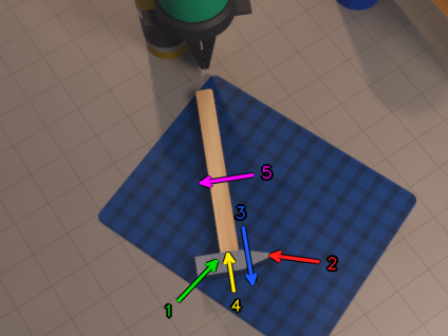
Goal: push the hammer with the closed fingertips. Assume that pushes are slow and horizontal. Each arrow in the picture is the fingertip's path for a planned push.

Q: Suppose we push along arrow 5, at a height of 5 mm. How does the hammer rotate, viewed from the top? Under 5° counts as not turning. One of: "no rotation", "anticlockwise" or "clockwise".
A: anticlockwise
